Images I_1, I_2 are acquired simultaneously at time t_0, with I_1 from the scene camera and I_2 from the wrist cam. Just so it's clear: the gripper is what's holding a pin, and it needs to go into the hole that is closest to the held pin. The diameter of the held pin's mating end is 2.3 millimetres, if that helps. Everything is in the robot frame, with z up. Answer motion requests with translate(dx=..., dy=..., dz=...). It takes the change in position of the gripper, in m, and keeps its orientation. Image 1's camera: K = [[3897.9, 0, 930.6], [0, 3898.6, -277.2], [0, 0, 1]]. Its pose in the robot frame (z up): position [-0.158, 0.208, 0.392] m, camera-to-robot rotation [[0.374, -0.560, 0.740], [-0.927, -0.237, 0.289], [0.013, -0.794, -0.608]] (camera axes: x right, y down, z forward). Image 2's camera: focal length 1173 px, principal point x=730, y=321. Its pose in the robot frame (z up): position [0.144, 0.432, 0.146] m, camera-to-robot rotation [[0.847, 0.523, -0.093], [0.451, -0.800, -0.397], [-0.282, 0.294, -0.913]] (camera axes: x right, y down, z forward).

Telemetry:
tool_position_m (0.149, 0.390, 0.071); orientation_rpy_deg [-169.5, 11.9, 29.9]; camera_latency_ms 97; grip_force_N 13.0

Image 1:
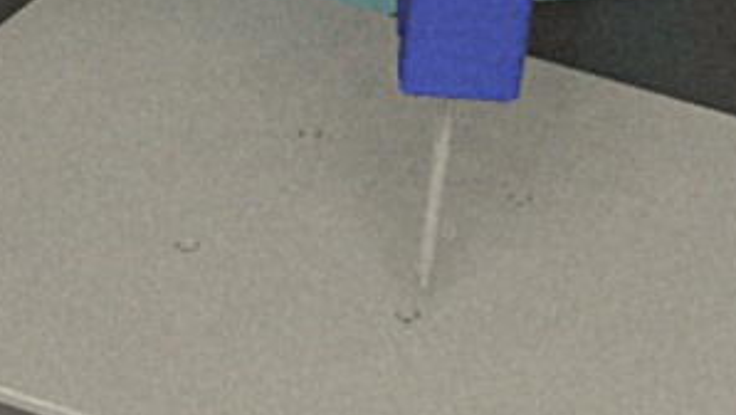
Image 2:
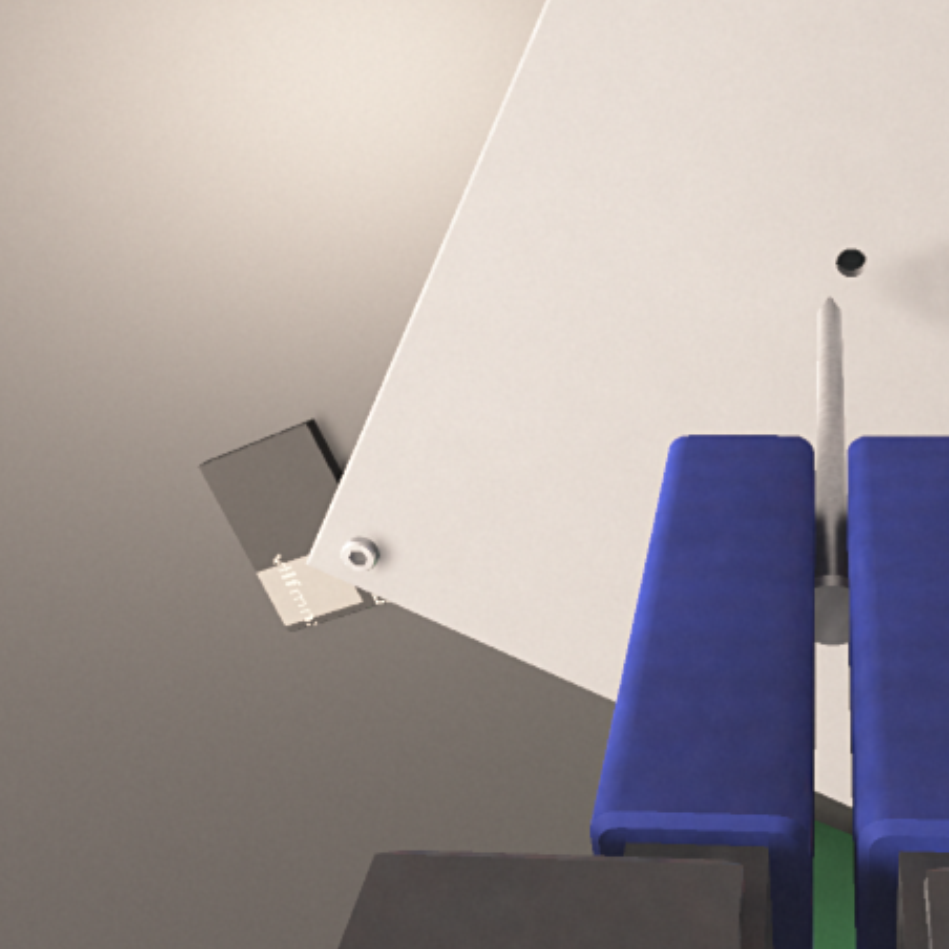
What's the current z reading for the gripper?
0.071
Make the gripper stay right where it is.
translate(dx=0.000, dy=0.000, dz=0.000)
